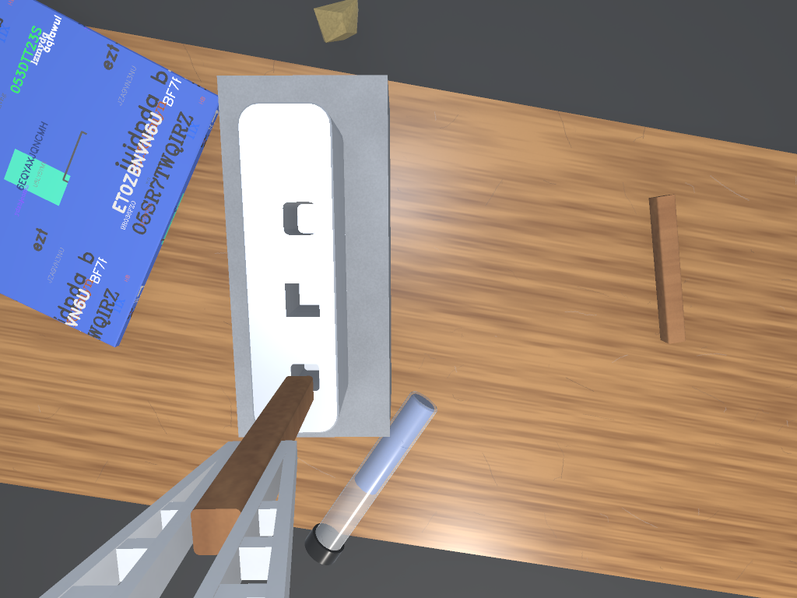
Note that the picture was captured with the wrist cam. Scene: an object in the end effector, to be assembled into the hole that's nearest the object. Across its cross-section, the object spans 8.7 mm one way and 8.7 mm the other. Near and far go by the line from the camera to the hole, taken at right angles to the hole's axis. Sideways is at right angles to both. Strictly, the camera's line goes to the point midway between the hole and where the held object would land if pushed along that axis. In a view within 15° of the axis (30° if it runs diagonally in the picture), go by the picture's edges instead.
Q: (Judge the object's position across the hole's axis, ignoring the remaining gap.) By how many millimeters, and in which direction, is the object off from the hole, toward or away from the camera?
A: 2 mm away from the camera
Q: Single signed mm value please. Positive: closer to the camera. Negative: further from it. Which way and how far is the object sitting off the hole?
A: -2
